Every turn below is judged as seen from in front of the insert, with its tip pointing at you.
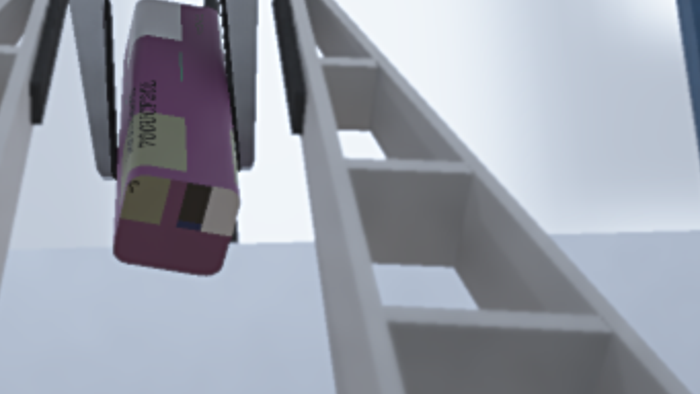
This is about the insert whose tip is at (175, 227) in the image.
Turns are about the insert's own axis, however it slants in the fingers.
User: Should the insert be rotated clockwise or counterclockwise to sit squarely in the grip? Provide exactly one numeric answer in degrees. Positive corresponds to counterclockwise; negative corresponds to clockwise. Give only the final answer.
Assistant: +16.4
